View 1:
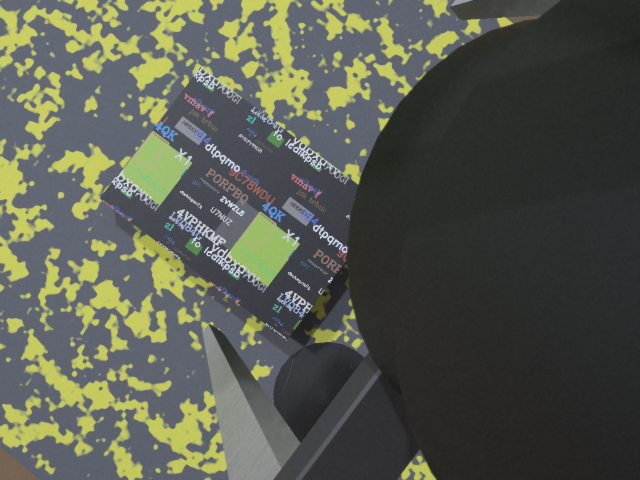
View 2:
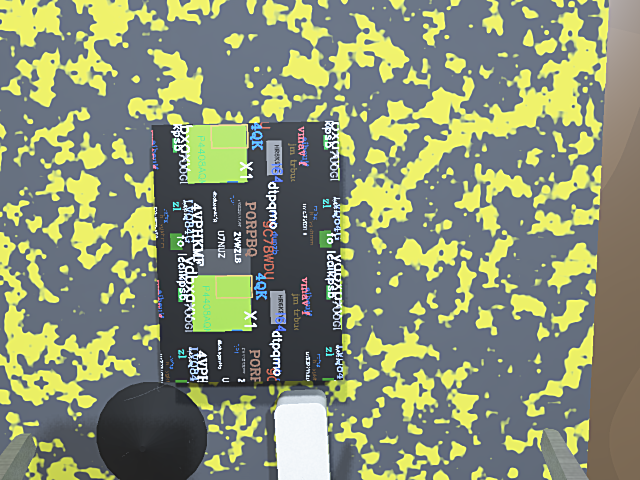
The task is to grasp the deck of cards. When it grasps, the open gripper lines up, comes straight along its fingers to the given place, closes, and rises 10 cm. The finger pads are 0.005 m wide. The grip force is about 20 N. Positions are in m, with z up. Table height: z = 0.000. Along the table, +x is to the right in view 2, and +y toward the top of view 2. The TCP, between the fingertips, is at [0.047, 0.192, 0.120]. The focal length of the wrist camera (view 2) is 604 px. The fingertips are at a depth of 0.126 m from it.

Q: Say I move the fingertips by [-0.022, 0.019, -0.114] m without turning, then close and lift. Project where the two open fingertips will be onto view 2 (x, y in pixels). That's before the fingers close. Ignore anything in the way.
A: [117, 276] and [384, 273]

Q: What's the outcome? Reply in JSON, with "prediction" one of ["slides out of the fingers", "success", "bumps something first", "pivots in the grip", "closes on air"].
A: {"prediction": "success"}

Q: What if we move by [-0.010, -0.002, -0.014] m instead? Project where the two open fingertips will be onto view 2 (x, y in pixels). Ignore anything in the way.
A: [23, 422] and [477, 418]

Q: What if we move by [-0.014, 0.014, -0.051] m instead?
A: [69, 324] and [431, 320]

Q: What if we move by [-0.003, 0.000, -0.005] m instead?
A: [28, 431] and [518, 427]
